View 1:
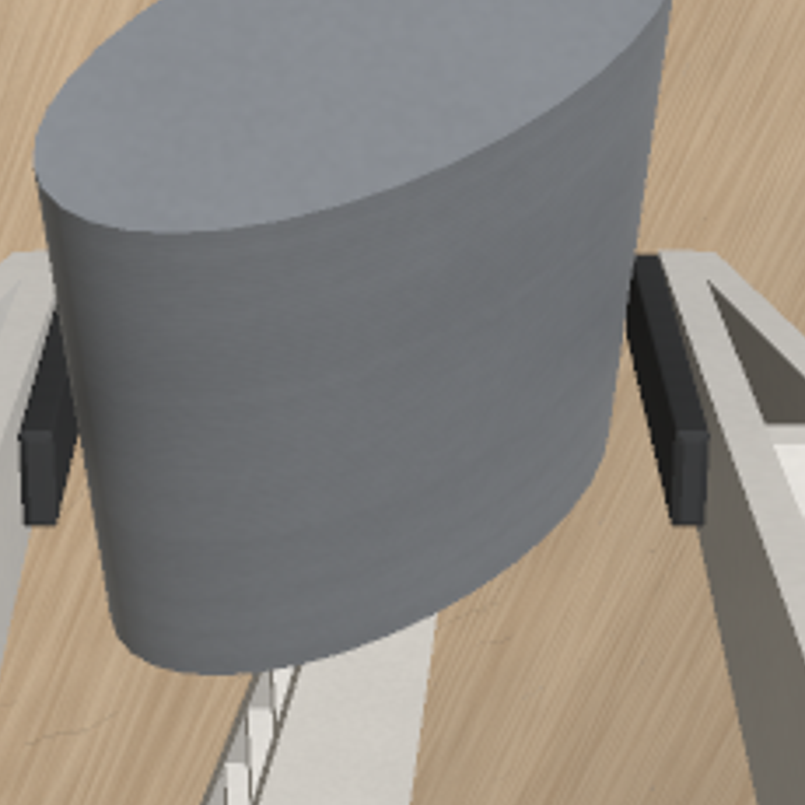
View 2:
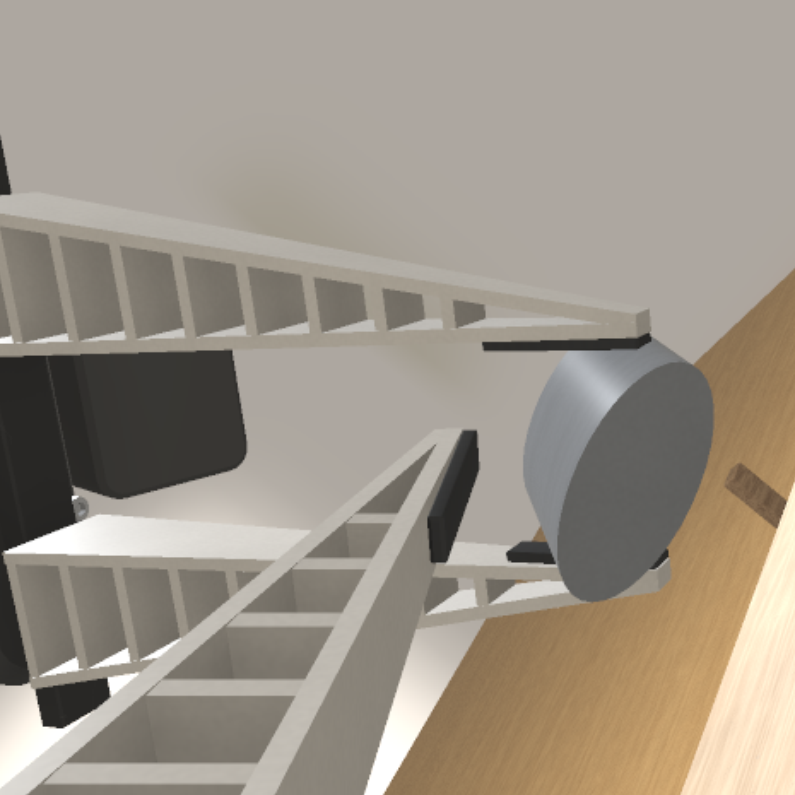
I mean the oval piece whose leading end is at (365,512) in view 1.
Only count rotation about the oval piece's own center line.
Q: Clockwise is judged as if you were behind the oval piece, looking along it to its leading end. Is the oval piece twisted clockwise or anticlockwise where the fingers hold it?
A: anticlockwise

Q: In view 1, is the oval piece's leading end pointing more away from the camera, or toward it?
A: away
